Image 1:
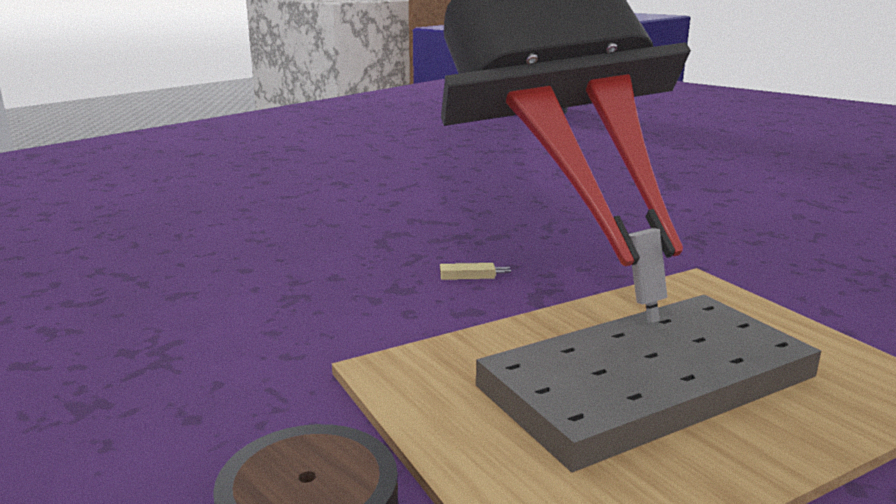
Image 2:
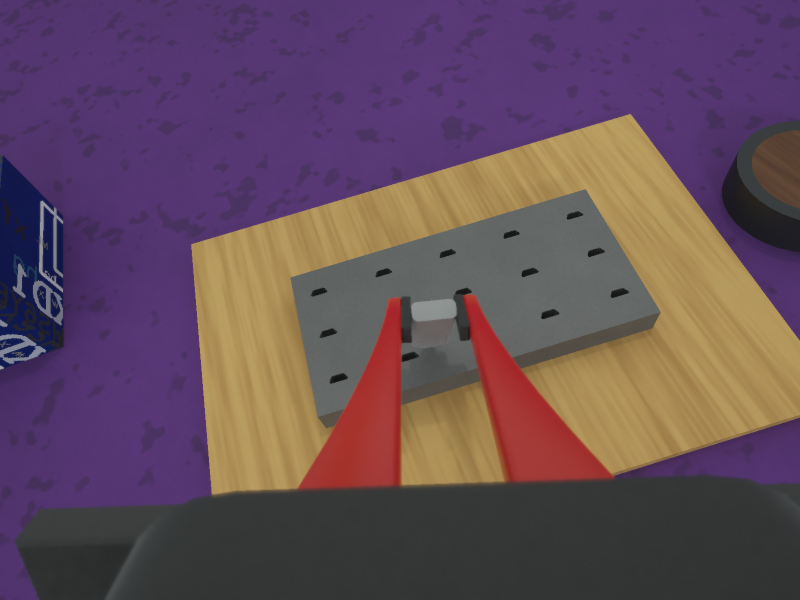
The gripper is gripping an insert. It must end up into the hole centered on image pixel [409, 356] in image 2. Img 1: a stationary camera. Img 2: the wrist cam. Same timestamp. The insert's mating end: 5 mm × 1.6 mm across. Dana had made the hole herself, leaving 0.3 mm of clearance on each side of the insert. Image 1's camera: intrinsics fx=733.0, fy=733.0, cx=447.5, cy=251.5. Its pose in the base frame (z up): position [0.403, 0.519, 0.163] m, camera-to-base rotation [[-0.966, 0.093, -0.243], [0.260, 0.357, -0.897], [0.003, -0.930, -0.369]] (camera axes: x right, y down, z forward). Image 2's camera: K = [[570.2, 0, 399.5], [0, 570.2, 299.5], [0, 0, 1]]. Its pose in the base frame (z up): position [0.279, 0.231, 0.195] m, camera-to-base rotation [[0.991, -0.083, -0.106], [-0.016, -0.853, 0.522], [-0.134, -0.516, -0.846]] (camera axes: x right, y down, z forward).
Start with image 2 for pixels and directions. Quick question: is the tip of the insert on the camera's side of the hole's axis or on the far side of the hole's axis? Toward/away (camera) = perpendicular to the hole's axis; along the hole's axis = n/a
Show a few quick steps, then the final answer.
Image 2: bottom at (428, 344), hole at (409, 356)
Image 1: bottom at (654, 321), hole at (665, 321)
Let g be the gap along the axis, d the offset away from image 2's camera, and s the offset to the right in image 2
s ≈ 6.5 mm
In image 2 it looks 1.7 mm out along the axis: 0.45 g + 0.89 d - 0.04 s = 1.7
In image 1 it looks -0.4 mm out along the axis: 0.9 g - 0.31 d - 0.3 s = -0.4
Solving: g = 2.1 mm, d = 1.1 mm
So: Far side
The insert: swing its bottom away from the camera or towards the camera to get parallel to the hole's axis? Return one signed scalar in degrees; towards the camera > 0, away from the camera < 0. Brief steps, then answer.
If it were straight, the insert would be seen about 27° from end-on
It's seen about 15° from end-on
Its tail end leans 27 - 15 = 12° towards the camera, so its bottom points away from the camera
So: +12
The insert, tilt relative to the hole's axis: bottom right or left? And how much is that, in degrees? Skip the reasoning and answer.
5 deg left
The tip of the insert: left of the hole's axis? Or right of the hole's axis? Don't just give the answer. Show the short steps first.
Bottom at (428, 344), hole at (409, 356)
Gap along the axis ≈ 2.1 mm
Pushed straight in, it lands at (429, 348)
Its miss has a component of 21.3 px right
Scale that way ≈ 3.29 px/mm
Offset = 21.3 / 3.29 = 6.5 mm
So: Right
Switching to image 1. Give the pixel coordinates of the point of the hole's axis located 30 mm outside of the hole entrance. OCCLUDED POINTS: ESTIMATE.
(675, 245)
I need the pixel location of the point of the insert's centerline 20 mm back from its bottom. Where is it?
(648, 268)
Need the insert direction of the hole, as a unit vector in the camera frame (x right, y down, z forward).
[0.00, 0.93, 0.37]
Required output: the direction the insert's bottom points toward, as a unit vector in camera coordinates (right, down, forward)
[0.17, 0.96, 0.20]
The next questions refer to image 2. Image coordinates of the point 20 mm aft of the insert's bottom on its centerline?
(431, 325)
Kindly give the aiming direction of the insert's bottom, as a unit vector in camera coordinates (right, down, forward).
[0.00, 0.33, 0.94]
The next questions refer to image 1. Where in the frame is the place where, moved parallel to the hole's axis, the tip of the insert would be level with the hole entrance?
(653, 326)
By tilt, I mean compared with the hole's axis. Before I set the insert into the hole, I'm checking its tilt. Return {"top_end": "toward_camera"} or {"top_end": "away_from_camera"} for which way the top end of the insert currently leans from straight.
{"top_end": "away_from_camera"}
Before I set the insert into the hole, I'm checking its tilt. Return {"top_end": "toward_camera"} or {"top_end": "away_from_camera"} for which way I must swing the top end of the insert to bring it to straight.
{"top_end": "toward_camera"}
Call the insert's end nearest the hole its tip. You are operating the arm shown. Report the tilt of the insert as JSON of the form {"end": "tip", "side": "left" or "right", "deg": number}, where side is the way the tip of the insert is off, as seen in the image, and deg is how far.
{"end": "tip", "side": "right", "deg": 13}
